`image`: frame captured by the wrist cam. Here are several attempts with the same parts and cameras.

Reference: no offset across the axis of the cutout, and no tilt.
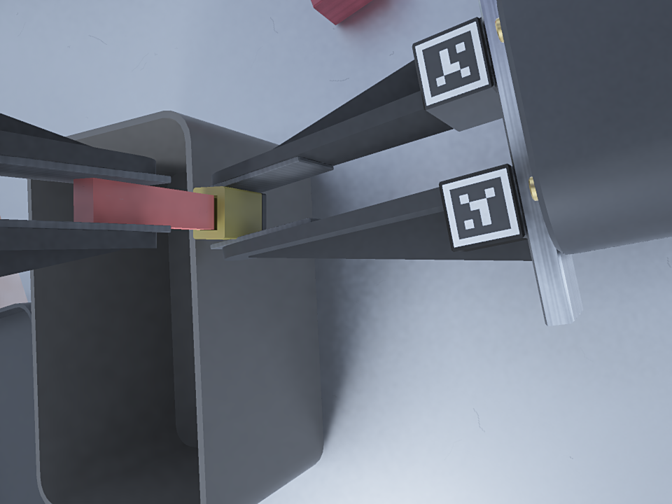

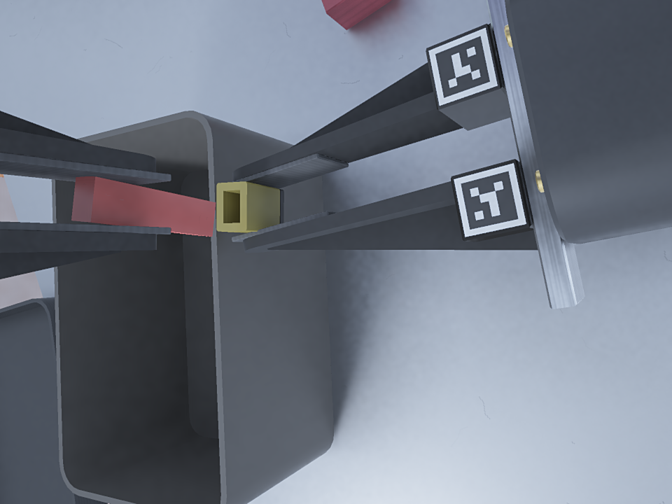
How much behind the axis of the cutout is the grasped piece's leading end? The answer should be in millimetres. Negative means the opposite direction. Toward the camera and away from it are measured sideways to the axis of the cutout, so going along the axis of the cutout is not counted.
0

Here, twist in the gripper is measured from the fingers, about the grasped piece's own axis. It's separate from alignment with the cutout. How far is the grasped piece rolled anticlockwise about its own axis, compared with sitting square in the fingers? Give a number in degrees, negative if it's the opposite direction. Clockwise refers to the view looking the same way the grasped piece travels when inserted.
-5

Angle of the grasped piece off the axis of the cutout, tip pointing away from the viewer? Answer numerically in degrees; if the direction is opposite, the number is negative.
-1

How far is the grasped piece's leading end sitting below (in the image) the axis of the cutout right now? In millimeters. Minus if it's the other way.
5

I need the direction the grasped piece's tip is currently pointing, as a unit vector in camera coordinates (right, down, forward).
[0.41, 0.05, 0.91]

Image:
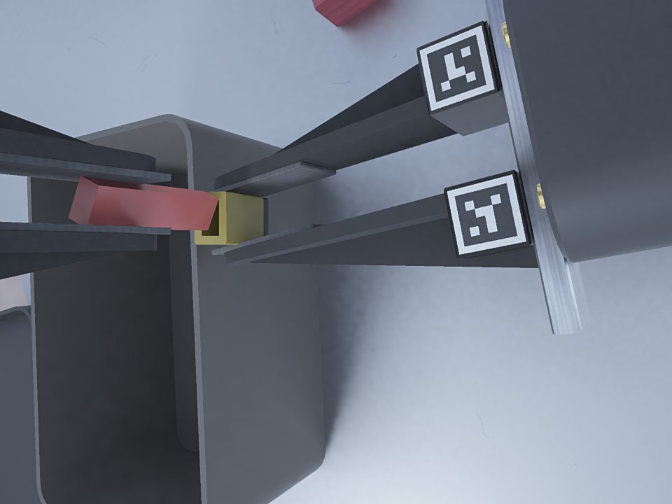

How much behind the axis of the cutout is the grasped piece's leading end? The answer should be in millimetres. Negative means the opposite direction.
2

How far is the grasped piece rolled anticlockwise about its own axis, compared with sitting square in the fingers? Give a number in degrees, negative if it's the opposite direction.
-24

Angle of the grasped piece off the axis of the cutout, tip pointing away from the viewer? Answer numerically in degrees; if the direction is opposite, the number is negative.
0

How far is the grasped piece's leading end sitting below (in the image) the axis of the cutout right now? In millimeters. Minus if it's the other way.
-2

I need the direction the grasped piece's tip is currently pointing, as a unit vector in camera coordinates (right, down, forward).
[0.40, -0.03, 0.91]
